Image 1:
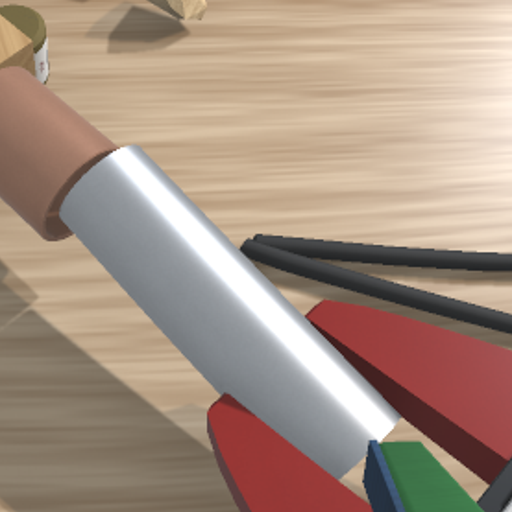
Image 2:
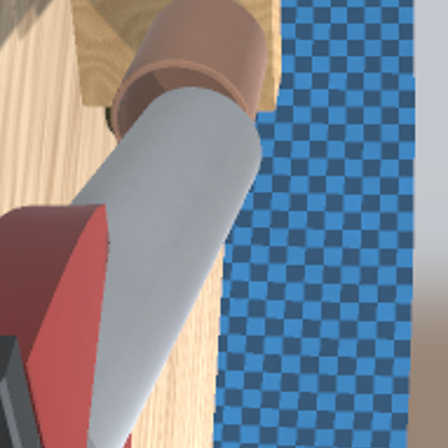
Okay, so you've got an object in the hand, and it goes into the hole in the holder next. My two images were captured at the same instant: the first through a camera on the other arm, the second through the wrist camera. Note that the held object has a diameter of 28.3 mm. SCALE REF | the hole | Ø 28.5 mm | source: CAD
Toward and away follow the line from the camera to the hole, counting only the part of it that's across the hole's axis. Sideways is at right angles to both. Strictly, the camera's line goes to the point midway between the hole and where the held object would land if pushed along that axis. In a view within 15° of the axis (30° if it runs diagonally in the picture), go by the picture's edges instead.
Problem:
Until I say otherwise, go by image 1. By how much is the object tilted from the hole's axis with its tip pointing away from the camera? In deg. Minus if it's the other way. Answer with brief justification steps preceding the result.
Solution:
If it were straight, the object would be seen about 67° from end-on
It's seen about 71° from end-on
Its rear end leans 71 - 67 = 4° farther from the camera, so its tip points closer to the camera
Final answer: -4

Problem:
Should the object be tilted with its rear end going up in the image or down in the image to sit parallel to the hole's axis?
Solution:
Up

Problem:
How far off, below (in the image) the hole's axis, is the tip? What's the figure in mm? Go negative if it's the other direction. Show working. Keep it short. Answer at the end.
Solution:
Tip at (101, 183), hole at (85, 196)
Gap along the axis ≈ 2.0 mm
Pushed straight in, it lands at (96, 179)
Its miss has a component of 20.2 px up in the image
Scale that way ≈ 3.76 px/mm
Offset = 20.2 / 3.76 = 5.4 mm
Final answer: -5.4
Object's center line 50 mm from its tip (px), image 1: (230, 322)
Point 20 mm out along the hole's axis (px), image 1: (138, 243)
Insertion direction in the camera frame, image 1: [-0.71, -0.55, 0.44]
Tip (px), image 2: (198, 146)
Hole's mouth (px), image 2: (180, 125)
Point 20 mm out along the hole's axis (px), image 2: (162, 172)
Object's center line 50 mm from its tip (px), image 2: (120, 270)
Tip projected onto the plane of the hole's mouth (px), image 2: (200, 141)

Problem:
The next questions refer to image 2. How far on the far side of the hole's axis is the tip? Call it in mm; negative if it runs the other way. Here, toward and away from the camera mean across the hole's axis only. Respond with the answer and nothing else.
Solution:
2.4

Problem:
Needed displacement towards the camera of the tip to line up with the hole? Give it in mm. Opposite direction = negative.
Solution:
2.4
